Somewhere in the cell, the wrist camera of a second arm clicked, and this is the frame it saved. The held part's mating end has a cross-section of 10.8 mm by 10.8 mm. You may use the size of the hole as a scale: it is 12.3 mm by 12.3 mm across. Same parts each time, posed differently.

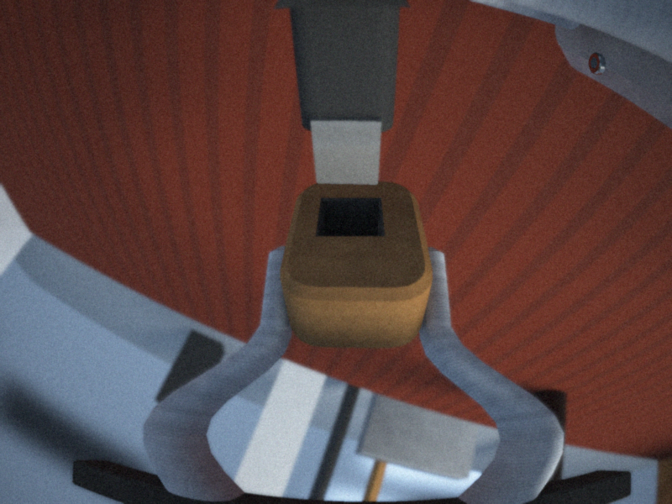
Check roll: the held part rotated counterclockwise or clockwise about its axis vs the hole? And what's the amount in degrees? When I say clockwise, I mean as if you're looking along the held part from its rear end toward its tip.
Clockwise, 1°
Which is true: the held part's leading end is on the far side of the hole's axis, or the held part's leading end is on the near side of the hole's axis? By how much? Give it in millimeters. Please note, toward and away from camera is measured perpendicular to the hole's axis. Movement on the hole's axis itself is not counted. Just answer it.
0 mm
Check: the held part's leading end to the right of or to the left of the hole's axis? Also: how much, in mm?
0 mm
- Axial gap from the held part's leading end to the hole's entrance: 11 mm

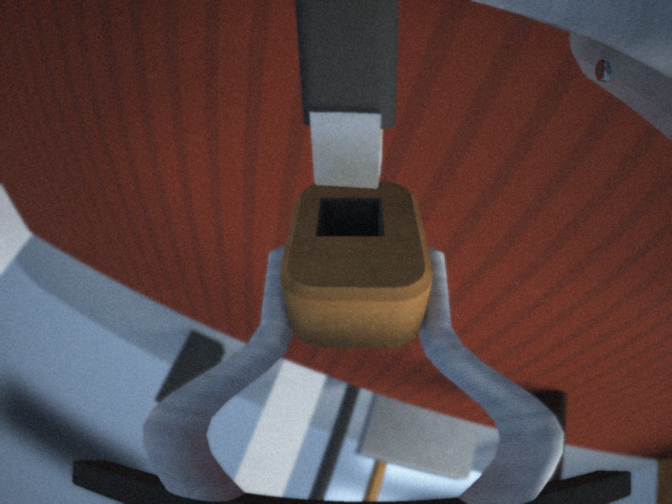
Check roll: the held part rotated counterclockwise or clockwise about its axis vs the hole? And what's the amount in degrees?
Clockwise, 7°
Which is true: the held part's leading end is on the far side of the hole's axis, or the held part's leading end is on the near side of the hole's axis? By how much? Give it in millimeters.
Near side, 2 mm
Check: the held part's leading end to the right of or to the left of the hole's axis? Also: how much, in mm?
0 mm
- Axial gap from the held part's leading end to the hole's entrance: 11 mm

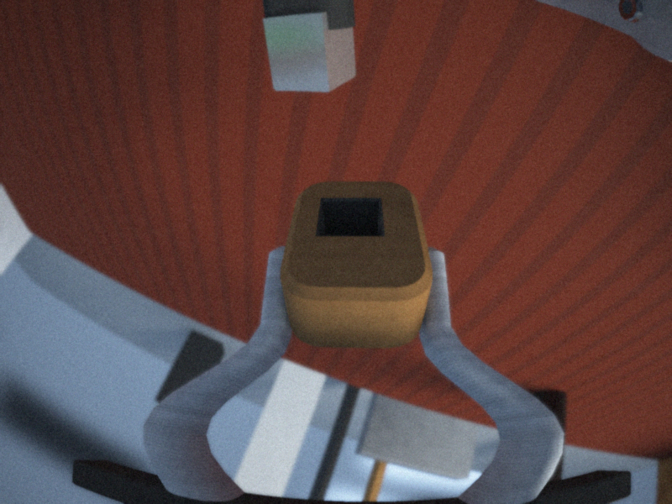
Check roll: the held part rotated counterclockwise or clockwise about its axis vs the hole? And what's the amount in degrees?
Clockwise, 23°
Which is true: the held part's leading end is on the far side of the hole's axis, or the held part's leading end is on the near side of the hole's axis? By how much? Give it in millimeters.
Far side, 5 mm
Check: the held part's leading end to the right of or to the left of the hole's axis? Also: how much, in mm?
Left, 5 mm
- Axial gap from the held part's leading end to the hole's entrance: 27 mm

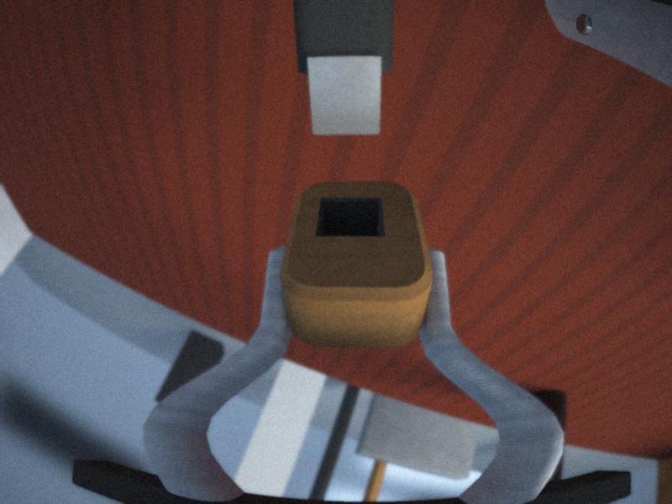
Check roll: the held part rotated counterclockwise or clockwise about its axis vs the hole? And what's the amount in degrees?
0°
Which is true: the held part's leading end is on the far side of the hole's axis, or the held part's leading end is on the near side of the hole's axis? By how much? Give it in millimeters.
0 mm
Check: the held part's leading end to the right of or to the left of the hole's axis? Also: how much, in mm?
0 mm
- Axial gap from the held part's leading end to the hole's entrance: 20 mm

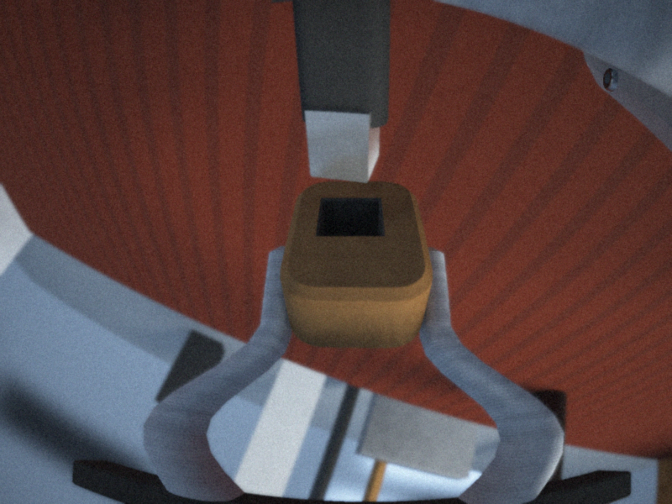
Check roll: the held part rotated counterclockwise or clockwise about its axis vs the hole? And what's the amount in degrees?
Clockwise, 13°
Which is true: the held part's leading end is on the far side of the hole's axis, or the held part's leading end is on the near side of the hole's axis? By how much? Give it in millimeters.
Far side, 2 mm
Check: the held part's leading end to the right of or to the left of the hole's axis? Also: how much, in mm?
Left, 1 mm
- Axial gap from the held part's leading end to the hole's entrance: 10 mm

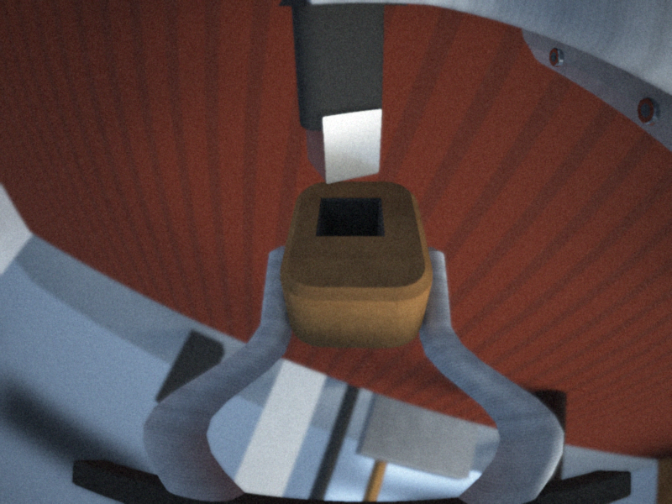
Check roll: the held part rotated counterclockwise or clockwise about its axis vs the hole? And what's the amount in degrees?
Counterclockwise, 25°
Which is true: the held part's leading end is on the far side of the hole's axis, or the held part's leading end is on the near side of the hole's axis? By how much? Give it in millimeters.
Far side, 4 mm
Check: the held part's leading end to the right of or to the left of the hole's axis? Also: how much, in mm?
Left, 2 mm
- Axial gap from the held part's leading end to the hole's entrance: 9 mm

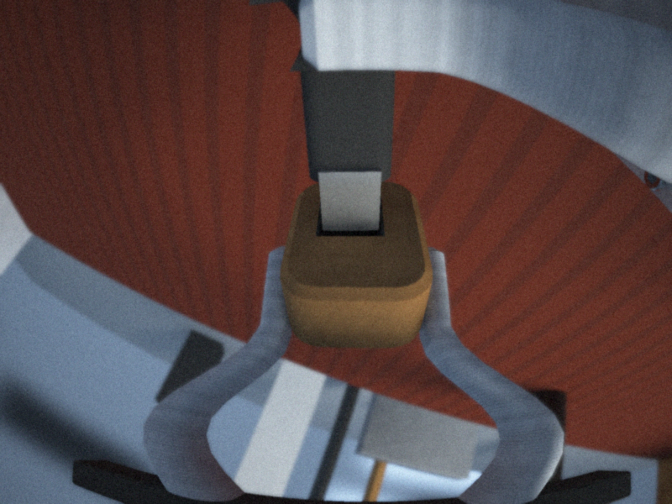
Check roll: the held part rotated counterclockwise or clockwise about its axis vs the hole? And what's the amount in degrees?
Counterclockwise, 1°
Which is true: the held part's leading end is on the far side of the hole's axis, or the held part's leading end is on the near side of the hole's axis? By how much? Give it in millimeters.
0 mm
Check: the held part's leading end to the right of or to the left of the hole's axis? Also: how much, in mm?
0 mm
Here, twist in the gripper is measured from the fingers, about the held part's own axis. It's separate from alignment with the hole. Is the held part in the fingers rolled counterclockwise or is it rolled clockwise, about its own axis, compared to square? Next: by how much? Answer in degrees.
0°
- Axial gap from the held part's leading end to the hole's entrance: 0 mm
